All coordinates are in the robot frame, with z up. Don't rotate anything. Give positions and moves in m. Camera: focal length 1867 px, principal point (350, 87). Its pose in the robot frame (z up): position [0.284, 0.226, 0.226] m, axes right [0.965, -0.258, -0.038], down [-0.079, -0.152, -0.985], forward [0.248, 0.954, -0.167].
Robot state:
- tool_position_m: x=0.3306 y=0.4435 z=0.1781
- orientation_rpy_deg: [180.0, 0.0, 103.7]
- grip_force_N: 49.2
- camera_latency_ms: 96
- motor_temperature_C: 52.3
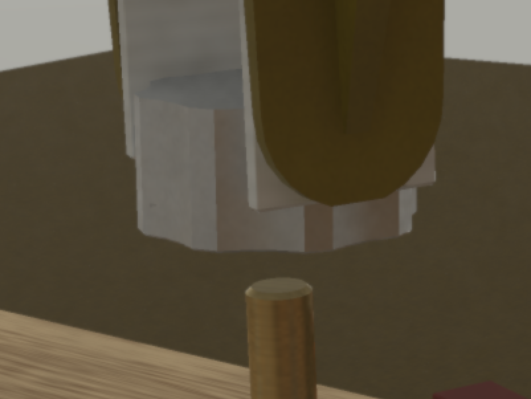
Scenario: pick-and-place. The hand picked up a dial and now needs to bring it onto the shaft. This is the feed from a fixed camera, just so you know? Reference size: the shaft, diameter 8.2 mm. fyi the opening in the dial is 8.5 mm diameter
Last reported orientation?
[180.0, 0.0, 103.7]
